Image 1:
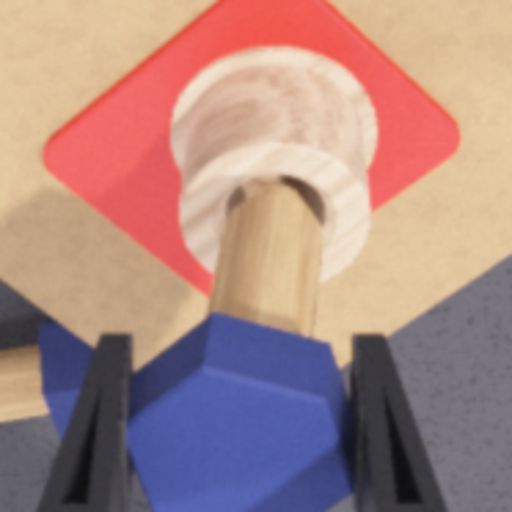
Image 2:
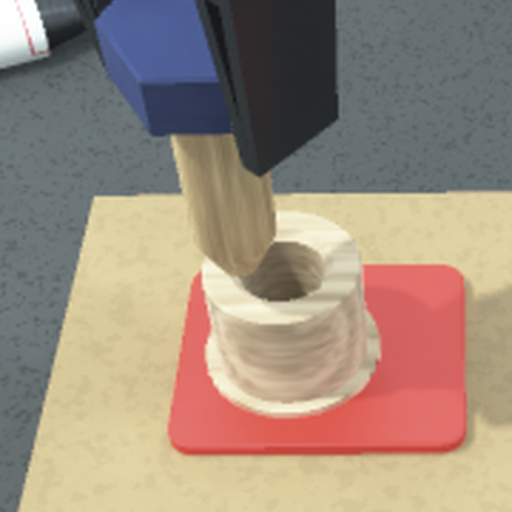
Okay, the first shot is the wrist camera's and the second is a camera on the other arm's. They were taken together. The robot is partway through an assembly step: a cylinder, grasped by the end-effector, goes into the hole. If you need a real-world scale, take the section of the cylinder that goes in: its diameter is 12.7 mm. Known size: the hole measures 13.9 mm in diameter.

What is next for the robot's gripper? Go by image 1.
Swing the cylinder's back end 6 degrees to the right and 4 degrees away from the viewer, pivoting on its tip. Shift the cylinder 7.5 mm away from the viewer. Then slide it straight in.
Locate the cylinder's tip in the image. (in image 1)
(278, 204)
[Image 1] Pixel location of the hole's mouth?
(275, 221)
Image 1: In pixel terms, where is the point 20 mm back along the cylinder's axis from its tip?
(263, 298)
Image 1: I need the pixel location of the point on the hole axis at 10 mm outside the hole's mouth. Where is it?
(276, 269)
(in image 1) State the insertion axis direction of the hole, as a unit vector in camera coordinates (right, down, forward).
[0.00, -0.56, 0.83]
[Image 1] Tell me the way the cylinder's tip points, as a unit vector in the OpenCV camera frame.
[0.11, -0.49, 0.86]
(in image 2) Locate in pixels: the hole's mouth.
(281, 264)
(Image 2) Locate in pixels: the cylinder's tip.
(239, 261)
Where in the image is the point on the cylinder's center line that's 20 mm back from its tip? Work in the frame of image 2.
(224, 171)
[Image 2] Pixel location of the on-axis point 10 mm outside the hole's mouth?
(274, 217)
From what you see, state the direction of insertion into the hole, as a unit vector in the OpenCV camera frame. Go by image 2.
[0.01, 0.64, 0.77]
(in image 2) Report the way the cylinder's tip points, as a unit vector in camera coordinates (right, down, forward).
[-0.01, 0.54, 0.84]
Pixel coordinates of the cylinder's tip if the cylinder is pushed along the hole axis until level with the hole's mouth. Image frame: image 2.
(244, 288)
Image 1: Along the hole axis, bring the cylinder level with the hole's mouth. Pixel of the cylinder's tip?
(277, 176)
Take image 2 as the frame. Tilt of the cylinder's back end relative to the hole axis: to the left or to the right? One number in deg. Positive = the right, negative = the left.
0
